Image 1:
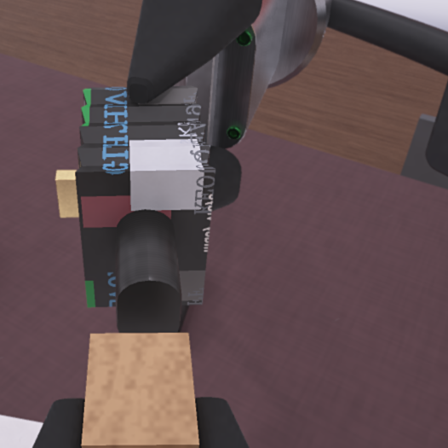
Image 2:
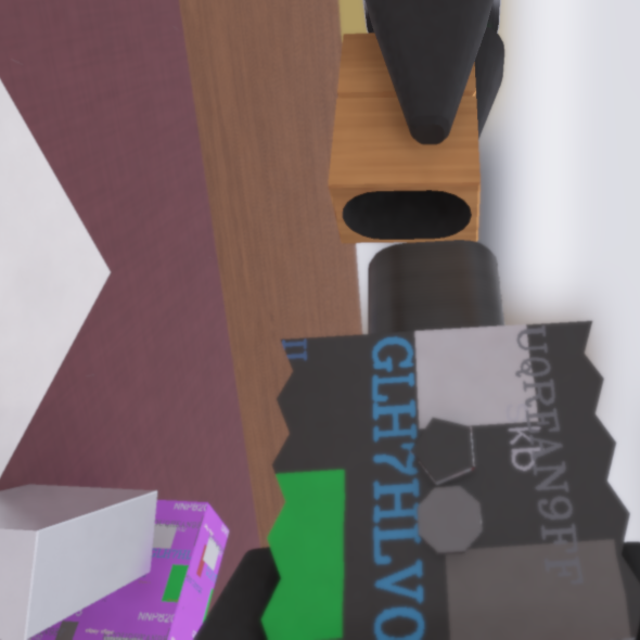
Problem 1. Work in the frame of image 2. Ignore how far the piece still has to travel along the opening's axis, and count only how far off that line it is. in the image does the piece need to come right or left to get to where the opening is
left

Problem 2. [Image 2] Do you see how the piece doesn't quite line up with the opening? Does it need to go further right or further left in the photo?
It needs to go further left.

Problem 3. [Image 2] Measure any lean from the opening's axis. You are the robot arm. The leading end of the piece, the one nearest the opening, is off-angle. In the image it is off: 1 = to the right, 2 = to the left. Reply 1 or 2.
2

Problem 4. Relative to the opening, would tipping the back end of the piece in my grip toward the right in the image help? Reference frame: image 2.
No

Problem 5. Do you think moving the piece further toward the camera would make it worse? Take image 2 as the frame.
Yes

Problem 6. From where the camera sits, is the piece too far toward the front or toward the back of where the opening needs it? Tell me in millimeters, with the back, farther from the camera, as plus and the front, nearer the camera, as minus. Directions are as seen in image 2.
-2.0 mm

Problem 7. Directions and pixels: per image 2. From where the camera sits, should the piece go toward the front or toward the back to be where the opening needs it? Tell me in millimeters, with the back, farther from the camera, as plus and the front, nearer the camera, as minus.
+2.0 mm
